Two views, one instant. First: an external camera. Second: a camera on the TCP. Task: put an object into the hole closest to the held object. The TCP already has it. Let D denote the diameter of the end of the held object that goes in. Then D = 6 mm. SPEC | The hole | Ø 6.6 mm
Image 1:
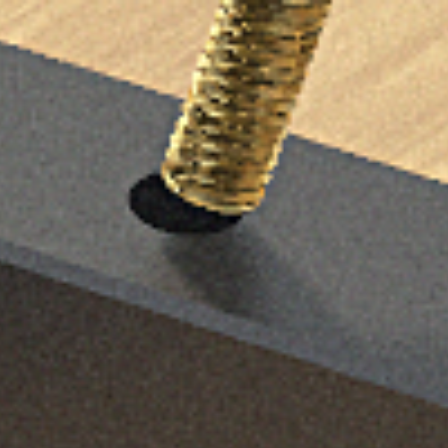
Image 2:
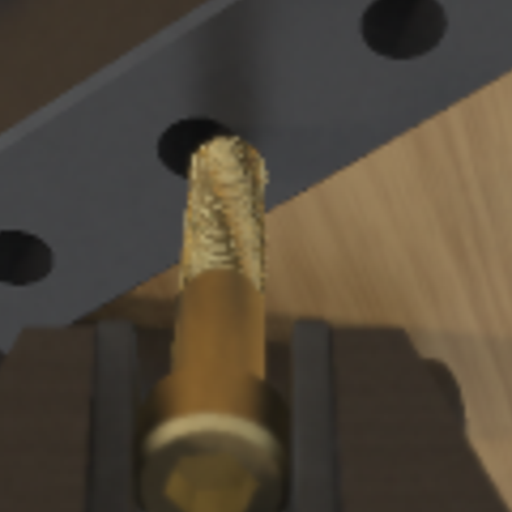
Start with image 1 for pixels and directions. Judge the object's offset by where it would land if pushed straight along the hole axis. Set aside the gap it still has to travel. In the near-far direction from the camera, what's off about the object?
It's too near the camera.
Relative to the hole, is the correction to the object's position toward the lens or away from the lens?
Away from the lens
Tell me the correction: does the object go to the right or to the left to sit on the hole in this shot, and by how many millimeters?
To the left, 1.2 millimeters
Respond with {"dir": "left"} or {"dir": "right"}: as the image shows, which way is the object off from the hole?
{"dir": "right"}
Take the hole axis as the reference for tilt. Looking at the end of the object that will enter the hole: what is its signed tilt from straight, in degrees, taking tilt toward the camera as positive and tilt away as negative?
9°
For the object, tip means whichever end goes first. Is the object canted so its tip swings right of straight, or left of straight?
Left
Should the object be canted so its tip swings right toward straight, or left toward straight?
Right
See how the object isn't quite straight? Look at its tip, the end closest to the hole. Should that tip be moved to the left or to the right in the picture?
Right
